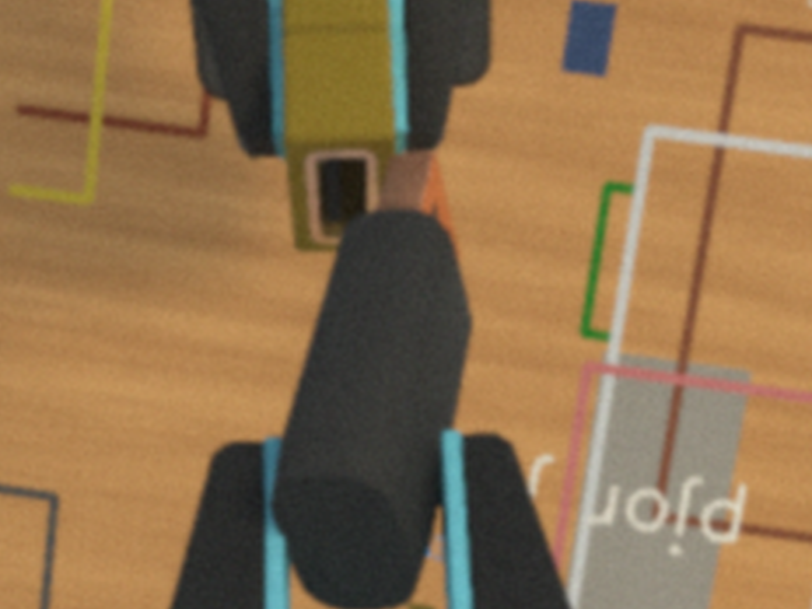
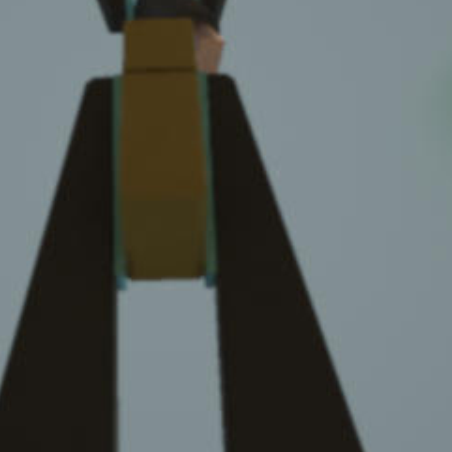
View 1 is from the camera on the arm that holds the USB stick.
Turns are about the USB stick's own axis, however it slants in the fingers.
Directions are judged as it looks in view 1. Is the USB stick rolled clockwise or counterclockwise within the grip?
counterclockwise

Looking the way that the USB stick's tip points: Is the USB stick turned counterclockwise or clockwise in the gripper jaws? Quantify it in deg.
13 deg counterclockwise

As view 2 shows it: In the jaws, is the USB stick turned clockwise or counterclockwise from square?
clockwise

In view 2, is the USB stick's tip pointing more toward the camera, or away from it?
toward

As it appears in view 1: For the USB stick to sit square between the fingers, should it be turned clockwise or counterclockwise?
clockwise

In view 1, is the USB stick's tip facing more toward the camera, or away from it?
away
